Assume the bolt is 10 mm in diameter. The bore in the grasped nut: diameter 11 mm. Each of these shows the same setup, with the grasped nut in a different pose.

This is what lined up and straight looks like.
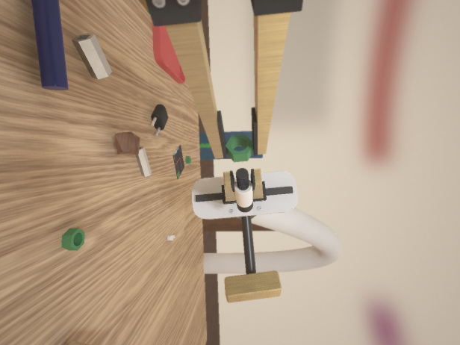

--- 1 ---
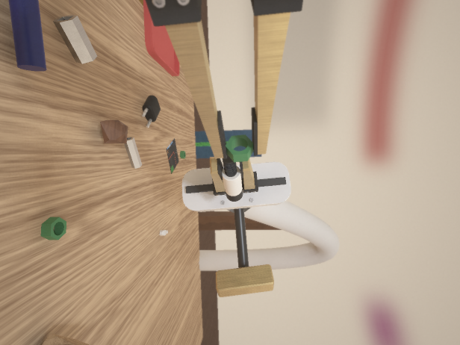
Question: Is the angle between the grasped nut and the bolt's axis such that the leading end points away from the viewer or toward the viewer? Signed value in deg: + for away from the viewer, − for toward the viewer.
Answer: 0
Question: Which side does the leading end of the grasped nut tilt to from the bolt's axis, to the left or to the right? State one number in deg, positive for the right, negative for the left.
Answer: 0
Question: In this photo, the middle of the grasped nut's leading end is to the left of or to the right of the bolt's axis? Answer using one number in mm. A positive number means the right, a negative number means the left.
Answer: +8
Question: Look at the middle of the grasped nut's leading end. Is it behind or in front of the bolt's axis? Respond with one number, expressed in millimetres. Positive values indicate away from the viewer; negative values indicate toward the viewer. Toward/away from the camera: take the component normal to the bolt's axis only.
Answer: -5
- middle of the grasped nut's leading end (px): (240, 152)
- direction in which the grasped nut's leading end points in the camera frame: [0.07, 0.56, 0.83]

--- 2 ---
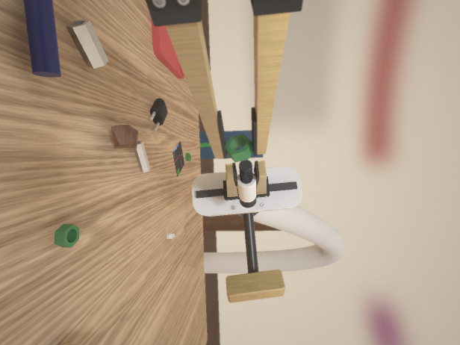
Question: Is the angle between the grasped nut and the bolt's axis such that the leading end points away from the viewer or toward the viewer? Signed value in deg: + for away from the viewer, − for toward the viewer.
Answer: -6
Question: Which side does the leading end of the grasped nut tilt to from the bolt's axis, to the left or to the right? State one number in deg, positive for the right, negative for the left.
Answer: +13
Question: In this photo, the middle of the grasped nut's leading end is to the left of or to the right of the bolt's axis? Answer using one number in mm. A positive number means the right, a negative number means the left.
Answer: -2
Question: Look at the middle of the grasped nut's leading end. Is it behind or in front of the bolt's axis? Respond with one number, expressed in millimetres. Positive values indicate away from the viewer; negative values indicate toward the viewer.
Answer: +1
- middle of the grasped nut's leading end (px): (241, 152)
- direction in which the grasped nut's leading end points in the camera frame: [0.30, 0.60, 0.74]

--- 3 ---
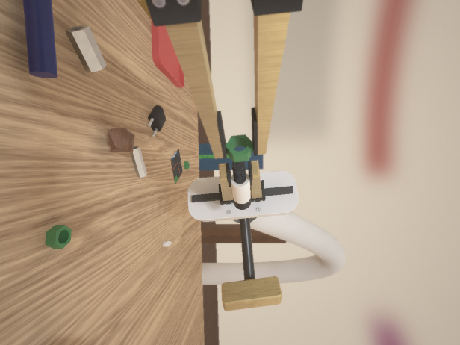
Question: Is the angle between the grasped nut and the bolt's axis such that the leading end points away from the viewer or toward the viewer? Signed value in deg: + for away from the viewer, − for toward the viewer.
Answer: +3
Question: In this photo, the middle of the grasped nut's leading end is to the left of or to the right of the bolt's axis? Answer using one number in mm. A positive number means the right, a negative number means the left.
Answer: +2
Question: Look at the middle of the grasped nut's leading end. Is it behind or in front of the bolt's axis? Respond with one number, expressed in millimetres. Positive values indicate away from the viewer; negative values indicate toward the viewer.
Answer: 0
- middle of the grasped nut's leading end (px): (240, 152)
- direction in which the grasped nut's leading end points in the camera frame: [0.07, 0.56, 0.83]

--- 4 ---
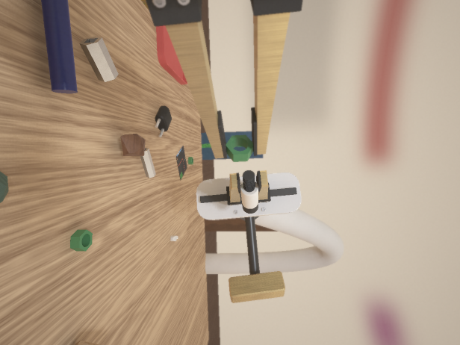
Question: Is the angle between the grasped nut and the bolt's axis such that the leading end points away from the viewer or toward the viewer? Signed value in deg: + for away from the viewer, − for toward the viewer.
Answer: 0
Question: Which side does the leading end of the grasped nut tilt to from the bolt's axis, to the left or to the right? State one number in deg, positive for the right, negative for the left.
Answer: -4
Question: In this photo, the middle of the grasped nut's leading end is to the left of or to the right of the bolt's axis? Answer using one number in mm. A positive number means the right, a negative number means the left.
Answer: -5
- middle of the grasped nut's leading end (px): (239, 152)
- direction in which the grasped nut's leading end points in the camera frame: [-0.01, 0.56, 0.83]

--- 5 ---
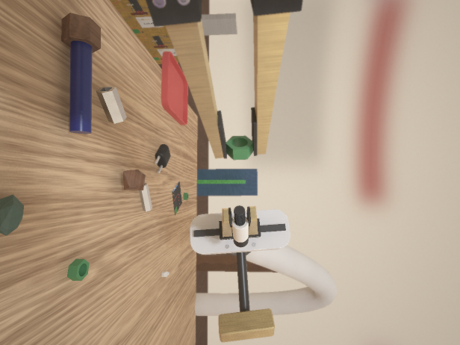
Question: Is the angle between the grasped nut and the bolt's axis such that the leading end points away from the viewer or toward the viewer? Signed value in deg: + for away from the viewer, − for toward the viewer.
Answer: -8
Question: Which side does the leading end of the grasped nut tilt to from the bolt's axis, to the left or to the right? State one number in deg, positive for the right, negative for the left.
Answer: -2
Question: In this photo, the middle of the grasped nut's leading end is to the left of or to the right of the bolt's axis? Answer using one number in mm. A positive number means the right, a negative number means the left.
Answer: +2
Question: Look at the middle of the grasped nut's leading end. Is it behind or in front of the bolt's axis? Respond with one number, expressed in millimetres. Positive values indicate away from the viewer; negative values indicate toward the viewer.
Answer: +3
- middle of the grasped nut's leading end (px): (239, 152)
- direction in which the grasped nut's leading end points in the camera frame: [0.00, 0.78, 0.63]
